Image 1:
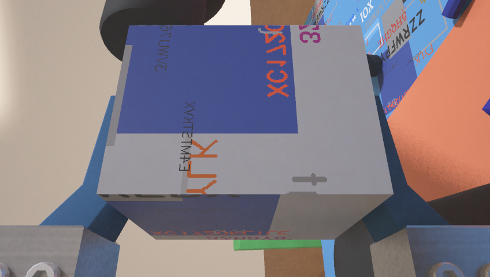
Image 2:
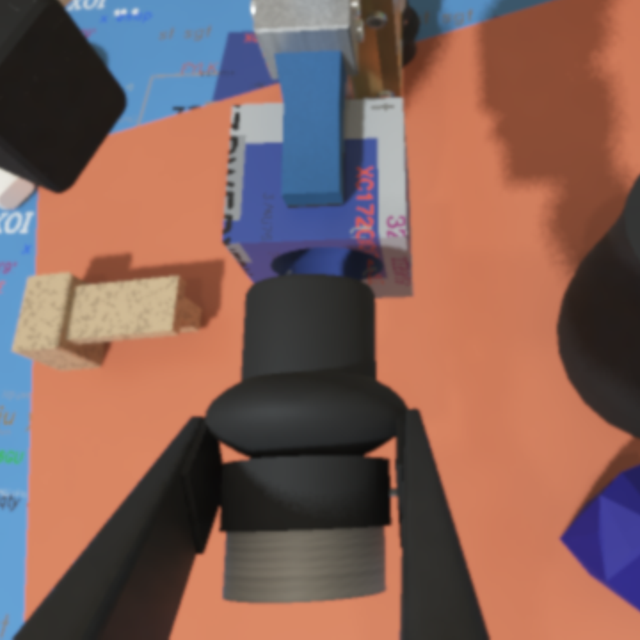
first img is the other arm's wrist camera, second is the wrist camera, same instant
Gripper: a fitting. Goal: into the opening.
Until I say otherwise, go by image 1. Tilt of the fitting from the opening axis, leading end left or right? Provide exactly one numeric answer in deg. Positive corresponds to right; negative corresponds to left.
-1
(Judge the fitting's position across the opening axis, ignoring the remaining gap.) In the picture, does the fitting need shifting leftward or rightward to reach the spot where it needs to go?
It needs shifting rightward.
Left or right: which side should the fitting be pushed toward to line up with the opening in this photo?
right
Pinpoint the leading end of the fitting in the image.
[151, 44]
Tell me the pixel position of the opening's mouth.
[225, 84]
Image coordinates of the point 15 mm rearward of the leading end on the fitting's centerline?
[159, 1]
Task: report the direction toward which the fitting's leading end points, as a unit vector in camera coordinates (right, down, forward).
[-0.02, 0.90, -0.44]
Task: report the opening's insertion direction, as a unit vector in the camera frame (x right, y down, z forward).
[0.00, 0.90, -0.44]
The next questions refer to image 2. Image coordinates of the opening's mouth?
[327, 266]
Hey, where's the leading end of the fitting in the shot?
[311, 291]
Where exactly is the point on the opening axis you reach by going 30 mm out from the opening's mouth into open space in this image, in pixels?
[325, 403]
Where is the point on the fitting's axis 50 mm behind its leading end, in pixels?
[305, 579]
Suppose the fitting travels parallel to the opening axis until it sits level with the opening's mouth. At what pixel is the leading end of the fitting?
[312, 236]
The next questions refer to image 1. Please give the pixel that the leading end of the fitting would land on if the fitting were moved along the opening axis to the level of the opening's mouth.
[145, 83]
